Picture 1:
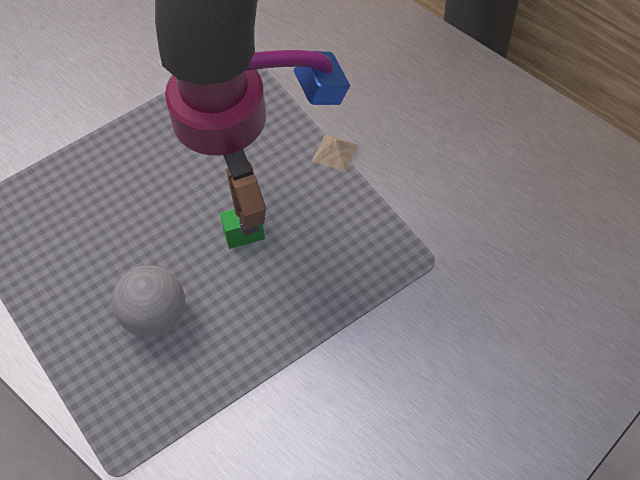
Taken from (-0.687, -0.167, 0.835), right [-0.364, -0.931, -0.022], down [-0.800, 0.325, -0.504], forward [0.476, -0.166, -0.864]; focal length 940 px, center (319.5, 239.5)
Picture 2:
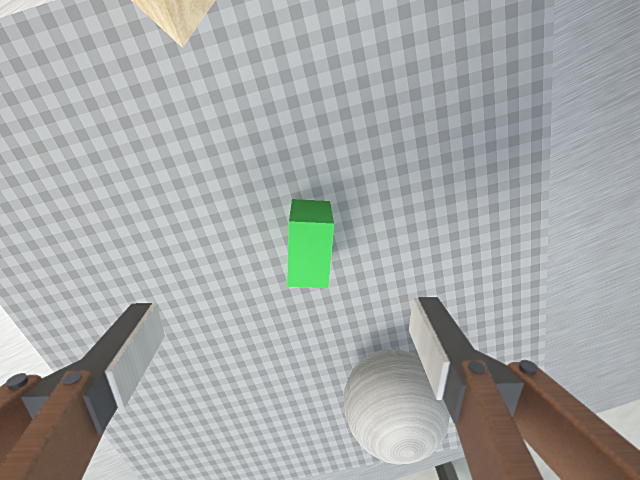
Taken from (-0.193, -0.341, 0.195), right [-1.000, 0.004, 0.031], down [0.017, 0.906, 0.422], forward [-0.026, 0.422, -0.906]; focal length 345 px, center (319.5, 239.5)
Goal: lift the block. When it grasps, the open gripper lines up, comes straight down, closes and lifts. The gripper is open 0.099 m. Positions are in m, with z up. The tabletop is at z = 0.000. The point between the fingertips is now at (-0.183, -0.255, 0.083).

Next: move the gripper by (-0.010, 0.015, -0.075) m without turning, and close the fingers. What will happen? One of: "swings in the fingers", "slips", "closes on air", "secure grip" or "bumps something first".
secure grip
